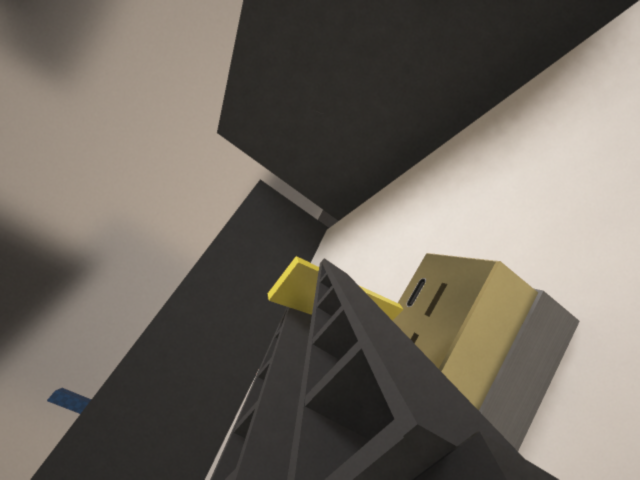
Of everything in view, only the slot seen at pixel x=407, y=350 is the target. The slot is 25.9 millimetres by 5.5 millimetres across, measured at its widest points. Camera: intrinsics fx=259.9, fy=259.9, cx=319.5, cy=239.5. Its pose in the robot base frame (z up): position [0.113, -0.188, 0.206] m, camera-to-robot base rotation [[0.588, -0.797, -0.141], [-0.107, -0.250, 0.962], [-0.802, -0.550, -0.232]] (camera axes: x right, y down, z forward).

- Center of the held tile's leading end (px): (388, 320)
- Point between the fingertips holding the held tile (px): (317, 288)
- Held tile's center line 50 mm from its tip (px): (332, 298)
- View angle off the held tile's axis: 38.7°
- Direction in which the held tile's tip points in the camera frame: [0.75, 0.40, 0.52]
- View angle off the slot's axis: 49.7°
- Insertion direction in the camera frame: [0.80, 0.55, 0.23]
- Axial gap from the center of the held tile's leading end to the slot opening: 24.3 mm
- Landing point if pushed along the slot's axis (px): (415, 337)
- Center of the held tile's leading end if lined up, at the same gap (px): (379, 333)

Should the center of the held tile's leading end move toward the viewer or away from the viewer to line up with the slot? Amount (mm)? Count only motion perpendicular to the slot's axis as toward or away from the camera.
Away, 1.0 mm

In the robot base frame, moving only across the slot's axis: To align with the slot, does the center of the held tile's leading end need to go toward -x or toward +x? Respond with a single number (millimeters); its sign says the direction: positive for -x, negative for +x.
10.1

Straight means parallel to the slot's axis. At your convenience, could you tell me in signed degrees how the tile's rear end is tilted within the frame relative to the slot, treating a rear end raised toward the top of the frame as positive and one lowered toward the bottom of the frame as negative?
-8.1°

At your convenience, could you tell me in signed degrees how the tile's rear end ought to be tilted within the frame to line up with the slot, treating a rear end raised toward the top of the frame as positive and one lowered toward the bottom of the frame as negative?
+8.1°

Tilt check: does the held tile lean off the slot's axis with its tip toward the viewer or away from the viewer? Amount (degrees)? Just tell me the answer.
Away, 17.0°

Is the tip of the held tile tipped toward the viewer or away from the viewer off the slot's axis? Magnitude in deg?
Away, 17.0°

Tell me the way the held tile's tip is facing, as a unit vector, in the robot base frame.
[0.05, 0.32, -0.95]

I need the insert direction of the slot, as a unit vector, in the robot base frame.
[0.00, 0.00, -1.00]

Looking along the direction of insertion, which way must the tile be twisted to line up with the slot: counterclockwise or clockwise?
counterclockwise

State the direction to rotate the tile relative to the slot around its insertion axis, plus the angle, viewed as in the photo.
counterclockwise, 23.2°

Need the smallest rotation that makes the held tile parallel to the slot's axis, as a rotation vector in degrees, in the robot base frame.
[-19, 3, 0]
